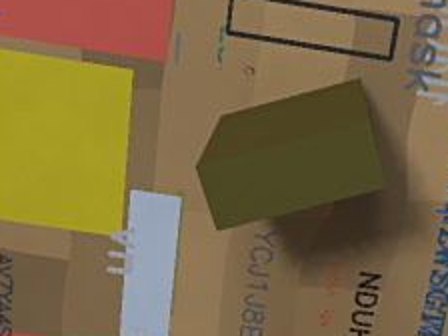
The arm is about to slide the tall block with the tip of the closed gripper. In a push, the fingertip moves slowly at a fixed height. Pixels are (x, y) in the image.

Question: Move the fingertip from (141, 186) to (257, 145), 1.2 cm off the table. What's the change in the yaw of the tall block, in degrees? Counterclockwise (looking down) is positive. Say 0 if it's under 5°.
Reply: 0
